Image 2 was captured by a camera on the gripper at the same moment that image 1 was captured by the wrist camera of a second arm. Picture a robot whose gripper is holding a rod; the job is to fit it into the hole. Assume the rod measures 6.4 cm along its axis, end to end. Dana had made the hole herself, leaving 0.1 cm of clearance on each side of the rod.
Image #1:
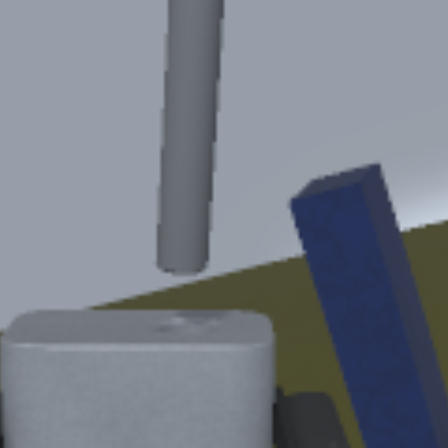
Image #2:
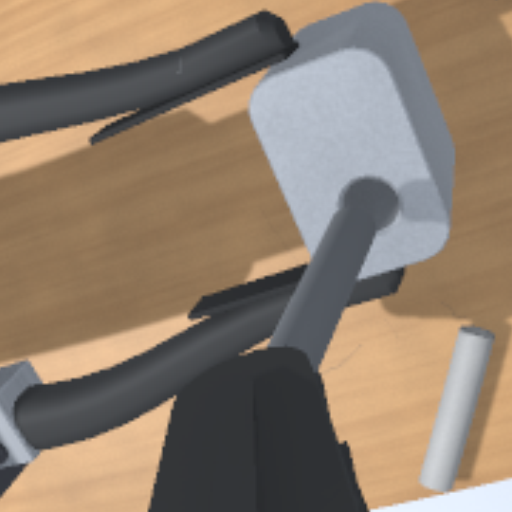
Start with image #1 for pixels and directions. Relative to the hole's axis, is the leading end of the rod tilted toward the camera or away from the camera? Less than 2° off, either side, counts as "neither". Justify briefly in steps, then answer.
If it were straight, the rod would be seen about 80° from end-on
It's seen about 72° from end-on
Its back end leans 80 - 72 = 8° toward the camera, so its leading end points away from the camera
Final answer: away
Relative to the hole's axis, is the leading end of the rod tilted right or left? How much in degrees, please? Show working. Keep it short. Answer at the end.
Leading end at (181, 268)
30 mm back along its center line: (194, 38)
If it were straight, that would be at (181, 36)
The difference has a component of 12.8 px right
At about 8.0 px/mm, that's 12.8 / 8.0 = 1.6 mm
Its back end leans asin(1.6 / 30) = 3° that way, so its leading end points left
Final answer: left, 3°
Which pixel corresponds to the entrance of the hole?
(187, 325)
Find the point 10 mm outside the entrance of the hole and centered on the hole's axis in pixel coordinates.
(187, 250)
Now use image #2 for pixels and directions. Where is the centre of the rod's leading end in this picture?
(354, 225)
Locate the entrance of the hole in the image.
(370, 206)
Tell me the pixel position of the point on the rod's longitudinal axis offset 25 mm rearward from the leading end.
(309, 322)
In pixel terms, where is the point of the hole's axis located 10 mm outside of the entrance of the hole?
(363, 233)
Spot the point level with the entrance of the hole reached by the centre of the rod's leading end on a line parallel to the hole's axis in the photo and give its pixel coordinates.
(360, 204)
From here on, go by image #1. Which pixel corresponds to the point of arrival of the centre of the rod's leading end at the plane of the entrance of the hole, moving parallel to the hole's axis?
(181, 327)
